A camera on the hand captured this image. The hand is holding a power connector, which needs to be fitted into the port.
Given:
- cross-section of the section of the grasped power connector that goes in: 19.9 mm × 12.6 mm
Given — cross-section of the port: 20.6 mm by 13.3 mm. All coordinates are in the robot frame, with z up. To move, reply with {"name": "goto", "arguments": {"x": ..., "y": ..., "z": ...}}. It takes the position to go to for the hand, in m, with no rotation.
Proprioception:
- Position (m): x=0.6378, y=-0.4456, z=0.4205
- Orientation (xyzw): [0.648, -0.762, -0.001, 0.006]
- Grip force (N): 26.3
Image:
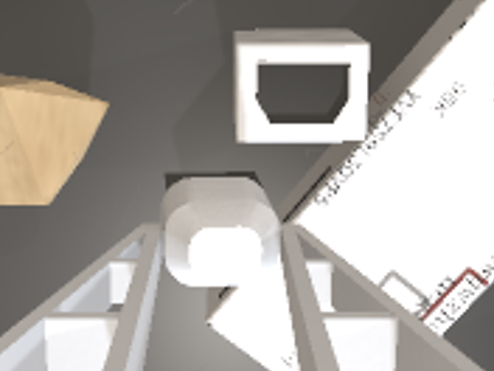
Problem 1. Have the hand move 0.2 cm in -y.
{"name": "goto", "arguments": {"x": 0.6378, "y": -0.4476, "z": 0.4205}}
